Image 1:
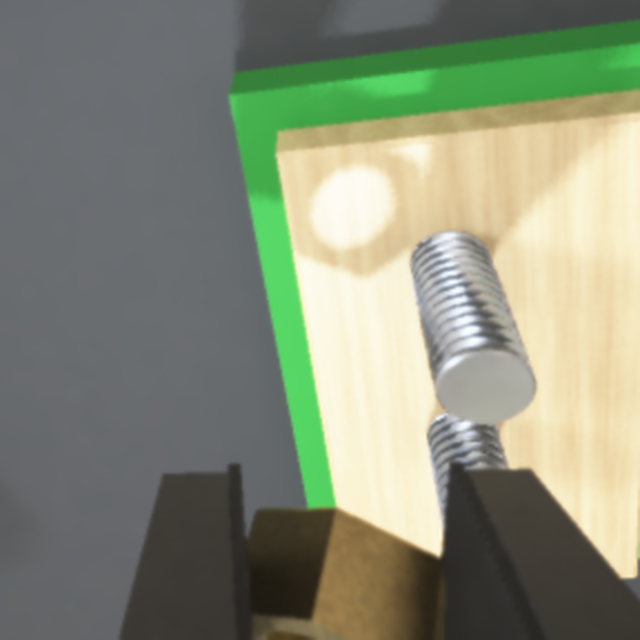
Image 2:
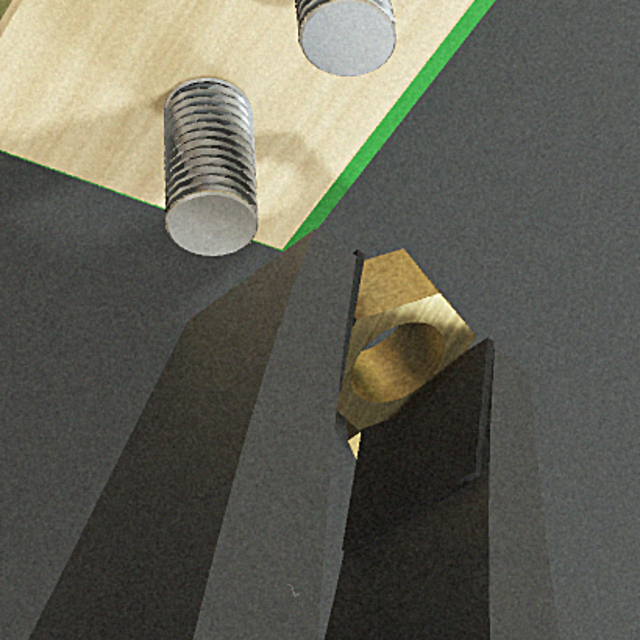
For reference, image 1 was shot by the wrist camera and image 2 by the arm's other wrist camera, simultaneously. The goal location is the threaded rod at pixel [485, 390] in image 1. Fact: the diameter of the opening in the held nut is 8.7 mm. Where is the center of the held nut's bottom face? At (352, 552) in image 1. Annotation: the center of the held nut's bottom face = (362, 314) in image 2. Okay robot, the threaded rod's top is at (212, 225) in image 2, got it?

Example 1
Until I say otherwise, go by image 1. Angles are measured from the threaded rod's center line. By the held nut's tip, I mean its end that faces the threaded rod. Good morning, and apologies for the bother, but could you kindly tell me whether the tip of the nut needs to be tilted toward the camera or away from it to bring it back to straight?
Away
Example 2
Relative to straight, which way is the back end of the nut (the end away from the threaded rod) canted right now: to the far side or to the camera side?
Far side
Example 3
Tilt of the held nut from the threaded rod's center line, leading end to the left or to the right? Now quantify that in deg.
Right, 17°
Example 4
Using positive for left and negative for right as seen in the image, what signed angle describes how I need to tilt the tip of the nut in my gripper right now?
17°
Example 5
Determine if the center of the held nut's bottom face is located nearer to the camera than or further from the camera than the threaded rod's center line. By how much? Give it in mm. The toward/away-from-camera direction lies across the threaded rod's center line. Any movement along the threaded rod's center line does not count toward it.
Further, 3.9 mm
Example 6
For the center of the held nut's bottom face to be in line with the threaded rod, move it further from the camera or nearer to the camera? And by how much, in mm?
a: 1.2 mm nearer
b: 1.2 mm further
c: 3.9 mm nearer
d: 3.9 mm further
c
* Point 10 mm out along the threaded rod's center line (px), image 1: (518, 505)
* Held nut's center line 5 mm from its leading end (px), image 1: (336, 632)
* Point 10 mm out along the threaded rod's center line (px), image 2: (215, 306)
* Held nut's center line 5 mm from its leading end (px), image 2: (388, 349)
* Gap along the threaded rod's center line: 10.1 mm
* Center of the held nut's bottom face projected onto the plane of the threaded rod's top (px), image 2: (353, 236)
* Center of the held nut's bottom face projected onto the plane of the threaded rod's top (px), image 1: (345, 436)
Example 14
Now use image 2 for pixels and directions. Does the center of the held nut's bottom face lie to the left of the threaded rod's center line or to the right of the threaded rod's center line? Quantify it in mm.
Right, 11.9 mm
